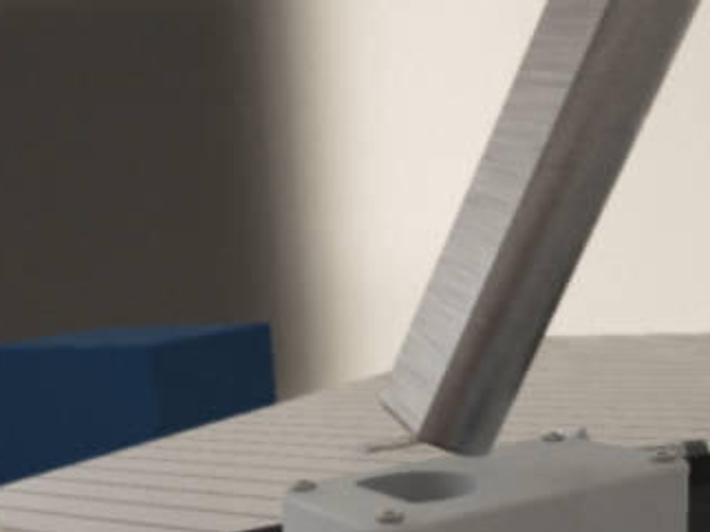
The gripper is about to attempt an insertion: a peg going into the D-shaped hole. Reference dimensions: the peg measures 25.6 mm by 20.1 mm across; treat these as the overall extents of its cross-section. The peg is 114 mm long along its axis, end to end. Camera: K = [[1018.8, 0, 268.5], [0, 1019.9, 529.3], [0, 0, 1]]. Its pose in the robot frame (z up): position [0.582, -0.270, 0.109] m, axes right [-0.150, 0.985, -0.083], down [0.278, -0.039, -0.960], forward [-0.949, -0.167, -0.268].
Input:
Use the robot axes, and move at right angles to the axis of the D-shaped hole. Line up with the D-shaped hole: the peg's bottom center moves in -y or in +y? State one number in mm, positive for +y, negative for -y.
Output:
-3.1

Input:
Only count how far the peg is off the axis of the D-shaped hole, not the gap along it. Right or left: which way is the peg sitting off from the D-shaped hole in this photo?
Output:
right

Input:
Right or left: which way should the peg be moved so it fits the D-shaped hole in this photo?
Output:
left

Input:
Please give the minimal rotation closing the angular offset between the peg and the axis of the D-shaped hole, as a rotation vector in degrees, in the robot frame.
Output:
[26, -1, 0]

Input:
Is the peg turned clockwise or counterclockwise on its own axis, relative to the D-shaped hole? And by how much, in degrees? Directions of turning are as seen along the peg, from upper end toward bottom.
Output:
Clockwise, 11°

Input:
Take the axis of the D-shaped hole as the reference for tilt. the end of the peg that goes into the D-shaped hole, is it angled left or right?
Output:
left

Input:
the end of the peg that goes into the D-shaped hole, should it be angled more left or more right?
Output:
right

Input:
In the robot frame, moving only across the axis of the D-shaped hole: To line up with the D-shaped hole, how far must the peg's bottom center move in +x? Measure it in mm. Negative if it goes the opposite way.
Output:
2.7

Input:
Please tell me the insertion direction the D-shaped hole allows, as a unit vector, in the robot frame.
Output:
[0.00, 0.00, -1.00]

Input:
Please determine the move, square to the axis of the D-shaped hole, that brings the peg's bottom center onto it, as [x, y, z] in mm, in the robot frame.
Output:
[2.7, -3.1, 0.0]

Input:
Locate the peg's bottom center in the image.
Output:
[427, 431]

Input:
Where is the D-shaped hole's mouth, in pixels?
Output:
[413, 486]

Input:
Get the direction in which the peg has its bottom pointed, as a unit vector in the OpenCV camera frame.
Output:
[-0.35, 0.88, 0.33]

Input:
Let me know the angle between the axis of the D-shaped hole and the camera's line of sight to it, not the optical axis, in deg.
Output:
76°

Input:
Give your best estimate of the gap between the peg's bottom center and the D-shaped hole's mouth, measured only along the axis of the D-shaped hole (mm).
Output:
10.3 mm

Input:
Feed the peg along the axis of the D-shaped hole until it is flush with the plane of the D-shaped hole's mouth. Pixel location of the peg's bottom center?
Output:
[429, 482]

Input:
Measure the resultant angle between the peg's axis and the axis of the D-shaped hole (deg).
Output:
26°
